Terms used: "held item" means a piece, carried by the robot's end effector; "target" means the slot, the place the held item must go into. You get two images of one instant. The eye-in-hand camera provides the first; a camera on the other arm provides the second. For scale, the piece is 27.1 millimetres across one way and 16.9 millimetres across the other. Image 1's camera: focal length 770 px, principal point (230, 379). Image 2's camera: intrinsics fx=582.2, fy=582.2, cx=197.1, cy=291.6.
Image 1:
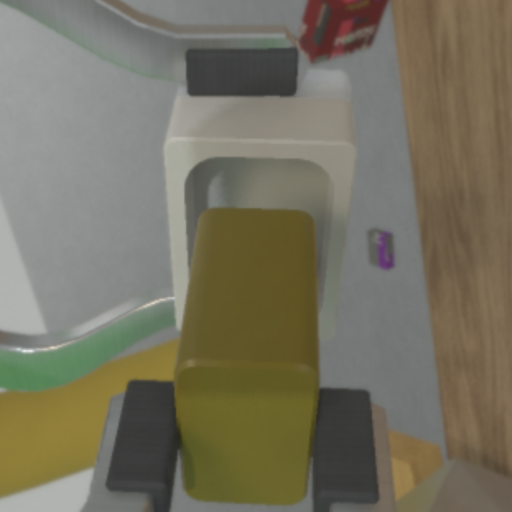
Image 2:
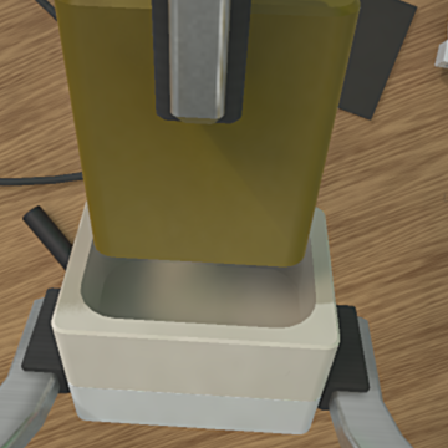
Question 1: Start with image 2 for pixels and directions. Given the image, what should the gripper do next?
It's lined up and straight, so push it straight in.

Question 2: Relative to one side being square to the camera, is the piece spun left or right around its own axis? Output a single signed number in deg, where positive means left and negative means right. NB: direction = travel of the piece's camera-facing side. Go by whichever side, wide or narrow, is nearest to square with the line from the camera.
2

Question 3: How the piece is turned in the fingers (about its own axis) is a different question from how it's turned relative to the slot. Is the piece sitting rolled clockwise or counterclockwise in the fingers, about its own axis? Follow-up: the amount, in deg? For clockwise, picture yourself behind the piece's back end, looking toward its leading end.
0 degrees
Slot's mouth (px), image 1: (257, 250)
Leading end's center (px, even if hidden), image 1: (255, 282)
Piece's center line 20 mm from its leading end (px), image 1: (249, 375)
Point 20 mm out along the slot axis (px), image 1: (252, 334)
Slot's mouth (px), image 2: (200, 261)
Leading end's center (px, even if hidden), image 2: (201, 219)
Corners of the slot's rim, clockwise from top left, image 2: (101, 204), (308, 215), (319, 330), (72, 315)
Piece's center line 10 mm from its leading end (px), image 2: (203, 158)
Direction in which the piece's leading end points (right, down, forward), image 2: [-0.02, 0.65, 0.76]
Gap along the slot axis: 8.2 mm
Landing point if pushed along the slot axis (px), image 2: (200, 261)
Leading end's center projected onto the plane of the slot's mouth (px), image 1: (257, 250)
